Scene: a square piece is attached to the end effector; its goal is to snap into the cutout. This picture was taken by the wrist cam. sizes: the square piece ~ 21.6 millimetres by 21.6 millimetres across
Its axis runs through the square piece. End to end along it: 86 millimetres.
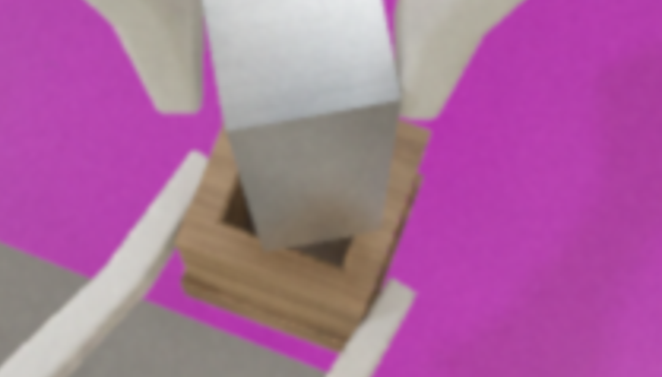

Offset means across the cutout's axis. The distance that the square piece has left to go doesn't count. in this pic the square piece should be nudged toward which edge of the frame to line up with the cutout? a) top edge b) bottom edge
a
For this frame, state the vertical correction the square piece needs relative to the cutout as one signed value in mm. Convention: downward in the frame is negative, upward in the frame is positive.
+1.7 mm
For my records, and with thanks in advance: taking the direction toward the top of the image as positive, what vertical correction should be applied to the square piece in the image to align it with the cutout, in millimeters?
+1.7 mm
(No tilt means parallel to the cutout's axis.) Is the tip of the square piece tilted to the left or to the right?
The tip is tilted to the right.
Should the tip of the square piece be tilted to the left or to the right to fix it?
The tip should be tilted to the left.
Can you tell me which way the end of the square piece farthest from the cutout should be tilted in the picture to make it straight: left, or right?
Right
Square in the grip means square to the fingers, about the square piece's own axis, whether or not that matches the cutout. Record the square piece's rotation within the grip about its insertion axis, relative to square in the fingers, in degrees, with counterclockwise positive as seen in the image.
+11°
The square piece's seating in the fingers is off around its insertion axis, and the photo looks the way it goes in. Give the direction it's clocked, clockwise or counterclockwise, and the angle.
counterclockwise, 11°
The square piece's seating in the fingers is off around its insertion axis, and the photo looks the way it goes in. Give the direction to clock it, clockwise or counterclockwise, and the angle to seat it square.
clockwise, 11°
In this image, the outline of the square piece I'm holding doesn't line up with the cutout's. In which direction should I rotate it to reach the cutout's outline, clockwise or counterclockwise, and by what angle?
Clockwise, 31°.
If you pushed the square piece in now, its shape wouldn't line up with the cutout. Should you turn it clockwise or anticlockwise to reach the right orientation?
Turn it clockwise.
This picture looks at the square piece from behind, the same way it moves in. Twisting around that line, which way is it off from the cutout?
Counterclockwise.
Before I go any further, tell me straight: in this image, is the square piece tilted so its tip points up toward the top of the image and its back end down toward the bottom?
Yes
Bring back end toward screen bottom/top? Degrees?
Toward screen top, 2°
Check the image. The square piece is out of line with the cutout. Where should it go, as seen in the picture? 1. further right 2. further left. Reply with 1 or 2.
2
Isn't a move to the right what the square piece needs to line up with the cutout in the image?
No
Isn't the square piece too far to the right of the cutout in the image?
Yes
